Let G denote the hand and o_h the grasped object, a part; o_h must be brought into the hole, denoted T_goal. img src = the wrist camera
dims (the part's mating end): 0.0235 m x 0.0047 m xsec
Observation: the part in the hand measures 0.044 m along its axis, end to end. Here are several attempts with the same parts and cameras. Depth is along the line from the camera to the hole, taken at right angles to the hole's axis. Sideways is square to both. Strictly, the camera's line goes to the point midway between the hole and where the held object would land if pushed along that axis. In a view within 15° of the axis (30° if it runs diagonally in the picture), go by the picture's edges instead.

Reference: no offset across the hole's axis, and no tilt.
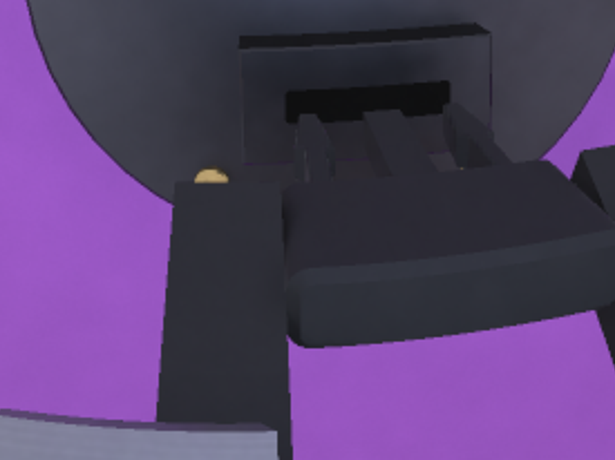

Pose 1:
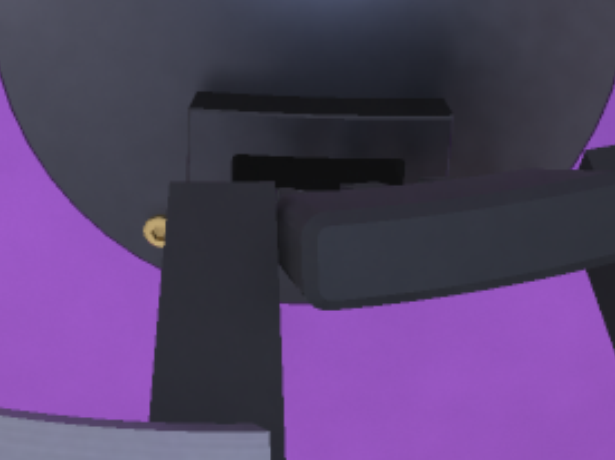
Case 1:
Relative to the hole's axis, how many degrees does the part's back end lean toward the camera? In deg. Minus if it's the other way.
+18

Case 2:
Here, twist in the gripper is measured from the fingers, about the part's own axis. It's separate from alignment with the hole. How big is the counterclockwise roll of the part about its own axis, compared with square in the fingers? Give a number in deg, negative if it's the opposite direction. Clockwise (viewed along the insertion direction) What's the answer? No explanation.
0

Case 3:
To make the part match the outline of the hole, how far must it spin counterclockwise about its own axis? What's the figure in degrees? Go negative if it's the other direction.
-4

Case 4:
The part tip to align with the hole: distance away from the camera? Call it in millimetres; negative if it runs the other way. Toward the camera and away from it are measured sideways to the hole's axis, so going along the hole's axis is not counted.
-1

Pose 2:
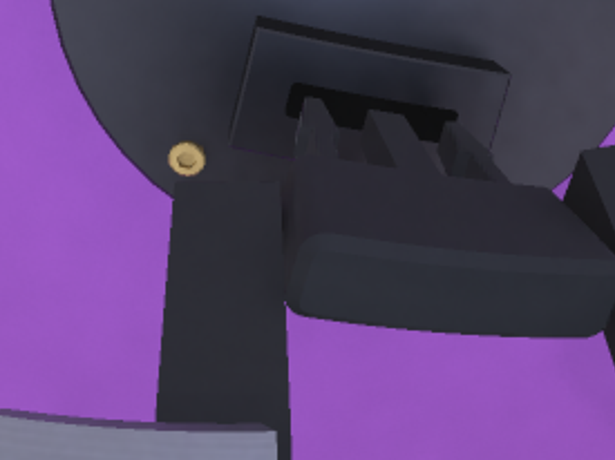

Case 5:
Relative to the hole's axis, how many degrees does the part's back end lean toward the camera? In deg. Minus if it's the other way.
0

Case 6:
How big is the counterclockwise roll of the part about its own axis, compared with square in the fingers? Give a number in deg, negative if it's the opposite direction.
-15

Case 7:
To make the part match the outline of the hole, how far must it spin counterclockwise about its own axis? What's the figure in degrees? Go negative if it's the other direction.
0

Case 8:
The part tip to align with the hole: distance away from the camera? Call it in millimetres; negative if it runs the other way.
0

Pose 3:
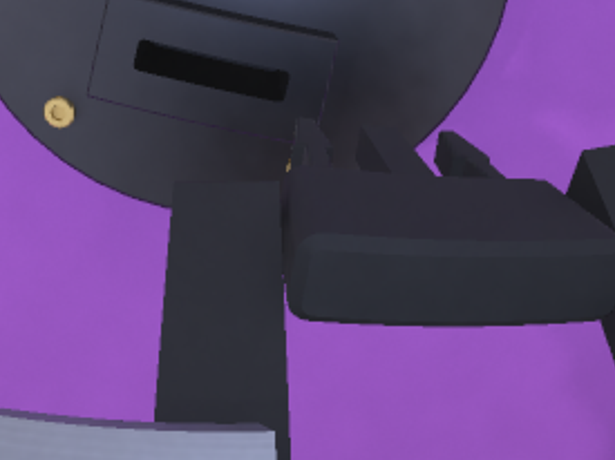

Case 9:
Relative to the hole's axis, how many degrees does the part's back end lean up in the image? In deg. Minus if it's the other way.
+1

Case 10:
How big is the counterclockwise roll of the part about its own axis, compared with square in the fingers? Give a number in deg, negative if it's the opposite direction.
-10

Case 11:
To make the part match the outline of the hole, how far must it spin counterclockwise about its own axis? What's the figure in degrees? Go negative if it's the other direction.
-4

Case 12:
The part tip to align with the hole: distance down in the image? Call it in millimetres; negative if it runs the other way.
-6

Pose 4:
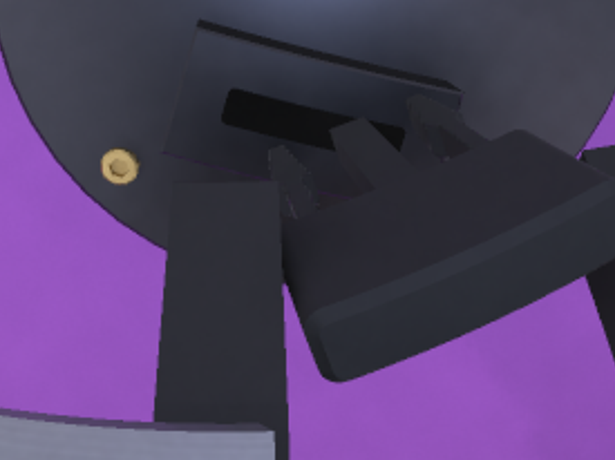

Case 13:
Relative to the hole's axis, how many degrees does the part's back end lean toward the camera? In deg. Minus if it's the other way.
-4

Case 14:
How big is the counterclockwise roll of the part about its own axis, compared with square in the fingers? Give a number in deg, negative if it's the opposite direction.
+16

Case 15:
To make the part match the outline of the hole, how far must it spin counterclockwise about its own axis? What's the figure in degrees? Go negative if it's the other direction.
-34

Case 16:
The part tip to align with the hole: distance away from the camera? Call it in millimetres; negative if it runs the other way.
-3

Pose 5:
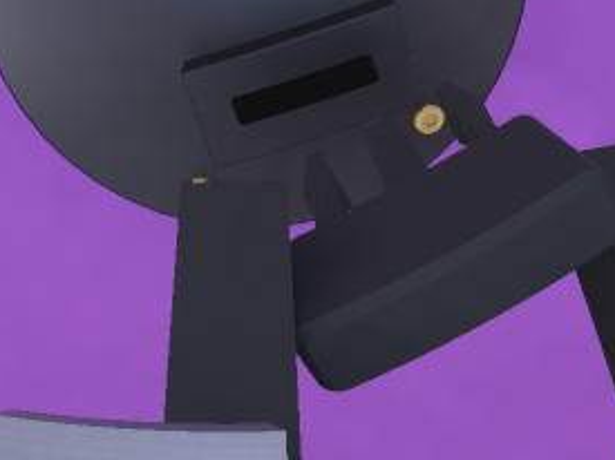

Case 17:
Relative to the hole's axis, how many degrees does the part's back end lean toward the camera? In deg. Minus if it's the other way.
+3

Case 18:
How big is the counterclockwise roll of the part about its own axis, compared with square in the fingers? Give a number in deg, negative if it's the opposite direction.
+27

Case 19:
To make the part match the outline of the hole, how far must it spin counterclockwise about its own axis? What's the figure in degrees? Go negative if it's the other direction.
-10

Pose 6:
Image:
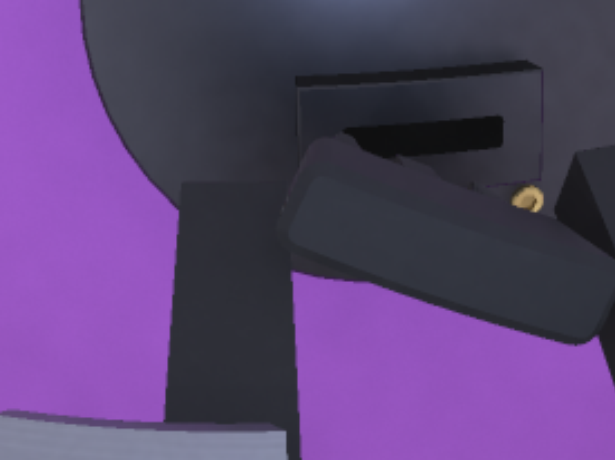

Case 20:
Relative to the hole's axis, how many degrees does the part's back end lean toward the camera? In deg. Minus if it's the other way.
+10

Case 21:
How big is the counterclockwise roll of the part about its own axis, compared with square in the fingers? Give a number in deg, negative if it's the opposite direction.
-25

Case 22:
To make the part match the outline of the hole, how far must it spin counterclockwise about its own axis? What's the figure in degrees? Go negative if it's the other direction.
+25

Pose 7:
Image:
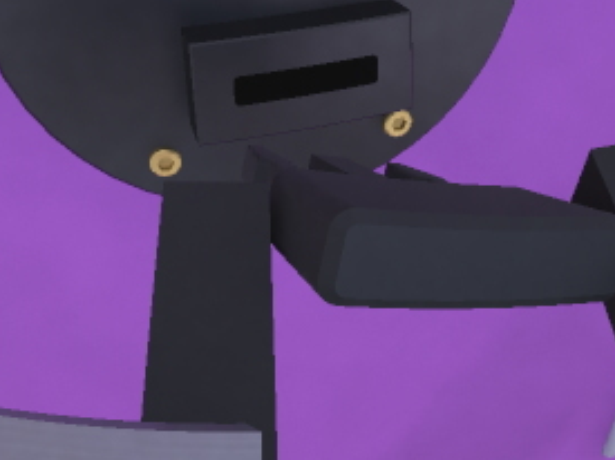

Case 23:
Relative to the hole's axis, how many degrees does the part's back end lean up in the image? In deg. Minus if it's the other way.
+17

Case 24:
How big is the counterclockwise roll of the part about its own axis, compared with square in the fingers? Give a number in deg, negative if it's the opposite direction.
-12

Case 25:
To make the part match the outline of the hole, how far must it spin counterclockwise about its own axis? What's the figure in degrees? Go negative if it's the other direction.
+18

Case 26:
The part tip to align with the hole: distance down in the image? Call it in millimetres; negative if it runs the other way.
-3
